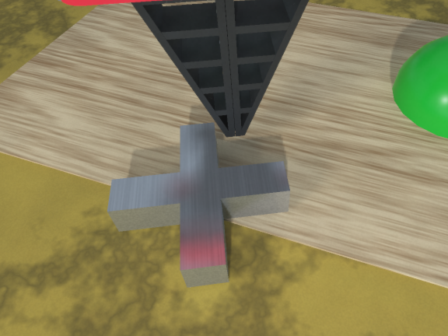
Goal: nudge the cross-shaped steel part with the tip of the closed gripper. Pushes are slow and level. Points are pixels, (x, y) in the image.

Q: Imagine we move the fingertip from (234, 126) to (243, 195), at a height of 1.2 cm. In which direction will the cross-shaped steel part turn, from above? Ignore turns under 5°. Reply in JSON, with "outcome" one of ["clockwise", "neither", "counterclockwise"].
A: {"outcome": "clockwise"}
